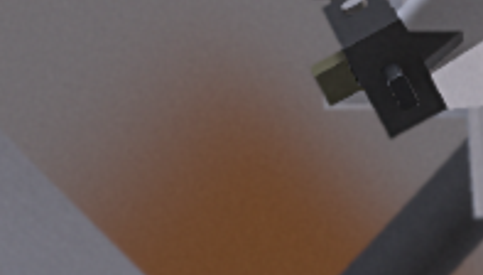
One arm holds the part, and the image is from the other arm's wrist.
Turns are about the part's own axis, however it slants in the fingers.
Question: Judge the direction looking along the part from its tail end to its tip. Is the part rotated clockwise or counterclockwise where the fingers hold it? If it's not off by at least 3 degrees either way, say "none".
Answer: clockwise
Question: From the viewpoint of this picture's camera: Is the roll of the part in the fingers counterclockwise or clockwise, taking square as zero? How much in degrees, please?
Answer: counterclockwise, 22 degrees
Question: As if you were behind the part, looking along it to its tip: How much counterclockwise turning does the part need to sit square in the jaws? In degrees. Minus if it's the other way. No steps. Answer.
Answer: 22
